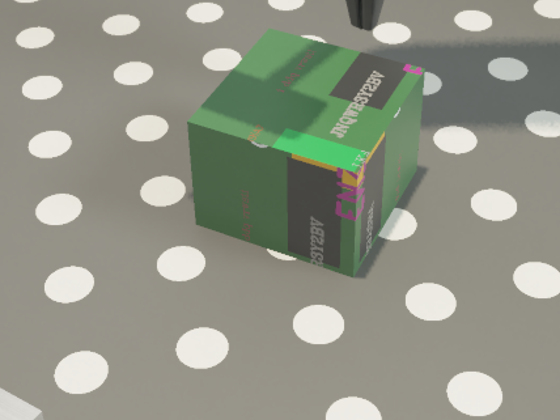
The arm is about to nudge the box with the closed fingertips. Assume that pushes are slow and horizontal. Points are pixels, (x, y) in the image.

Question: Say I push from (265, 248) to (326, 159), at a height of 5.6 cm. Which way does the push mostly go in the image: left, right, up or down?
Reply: up

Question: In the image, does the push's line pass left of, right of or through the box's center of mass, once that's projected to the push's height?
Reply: Right of it

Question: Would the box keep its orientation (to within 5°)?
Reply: No.
